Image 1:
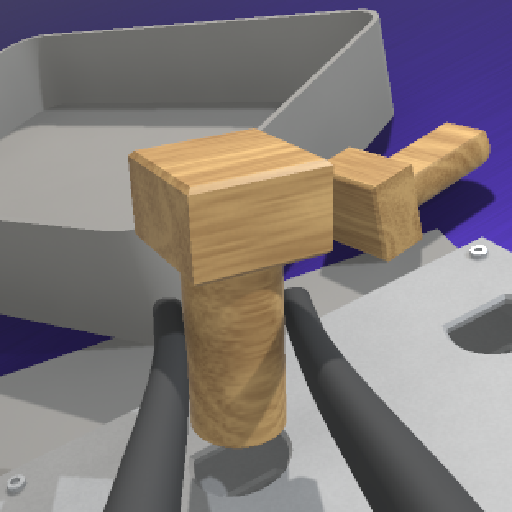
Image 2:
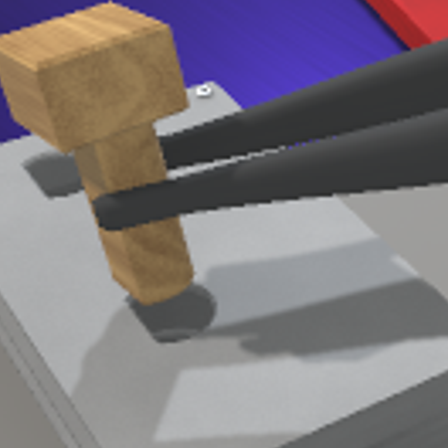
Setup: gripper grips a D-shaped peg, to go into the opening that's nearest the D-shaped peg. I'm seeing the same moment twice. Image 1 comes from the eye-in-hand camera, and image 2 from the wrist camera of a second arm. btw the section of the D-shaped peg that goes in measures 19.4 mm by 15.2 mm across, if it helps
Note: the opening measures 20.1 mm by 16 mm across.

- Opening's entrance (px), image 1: (239, 455)
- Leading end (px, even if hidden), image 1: (238, 422)
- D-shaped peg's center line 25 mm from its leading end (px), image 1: (233, 312)
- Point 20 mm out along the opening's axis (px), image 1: (215, 381)
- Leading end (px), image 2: (151, 285)
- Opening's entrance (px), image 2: (168, 310)
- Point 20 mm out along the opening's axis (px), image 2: (156, 238)
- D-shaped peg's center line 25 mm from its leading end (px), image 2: (120, 180)
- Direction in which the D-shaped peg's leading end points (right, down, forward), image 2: [0.14, 0.82, 0.55]
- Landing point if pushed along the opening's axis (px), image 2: (155, 307)
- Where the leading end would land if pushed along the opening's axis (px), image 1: (245, 445)
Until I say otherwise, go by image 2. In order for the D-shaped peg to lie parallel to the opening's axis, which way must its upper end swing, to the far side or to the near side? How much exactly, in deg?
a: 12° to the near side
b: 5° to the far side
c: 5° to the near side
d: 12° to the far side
a
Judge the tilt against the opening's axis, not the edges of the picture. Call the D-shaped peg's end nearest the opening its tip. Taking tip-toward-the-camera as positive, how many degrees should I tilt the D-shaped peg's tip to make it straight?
-12 degrees
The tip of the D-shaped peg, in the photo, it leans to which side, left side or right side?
right
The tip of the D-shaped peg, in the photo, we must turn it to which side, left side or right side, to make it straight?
left
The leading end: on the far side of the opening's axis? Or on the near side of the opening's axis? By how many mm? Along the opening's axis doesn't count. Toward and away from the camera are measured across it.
Far side, 2 mm
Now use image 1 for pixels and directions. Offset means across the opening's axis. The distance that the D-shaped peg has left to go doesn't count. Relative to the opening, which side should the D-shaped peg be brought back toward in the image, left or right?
Left
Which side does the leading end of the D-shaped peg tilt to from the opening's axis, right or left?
Left
